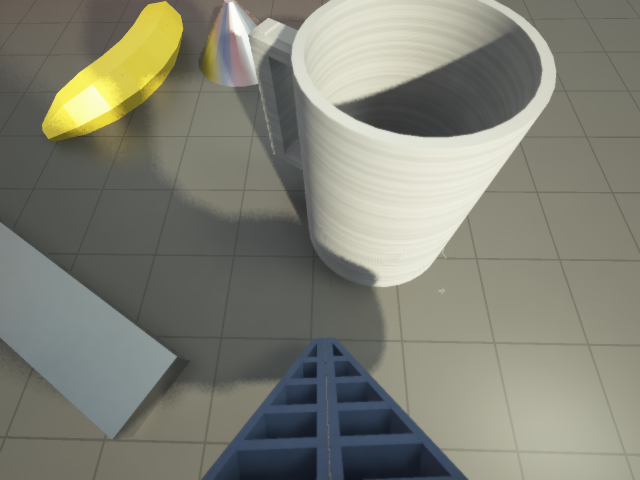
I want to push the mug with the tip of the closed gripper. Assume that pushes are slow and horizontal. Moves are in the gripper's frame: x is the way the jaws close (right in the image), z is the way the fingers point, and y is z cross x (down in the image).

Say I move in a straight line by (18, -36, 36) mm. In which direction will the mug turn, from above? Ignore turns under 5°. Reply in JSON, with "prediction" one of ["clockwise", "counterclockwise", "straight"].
{"prediction": "straight"}

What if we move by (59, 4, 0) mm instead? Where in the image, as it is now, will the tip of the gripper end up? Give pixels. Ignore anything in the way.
(467, 357)

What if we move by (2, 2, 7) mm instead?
(330, 348)

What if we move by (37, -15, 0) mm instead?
(416, 319)

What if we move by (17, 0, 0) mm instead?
(365, 352)

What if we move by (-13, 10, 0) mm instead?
(295, 376)
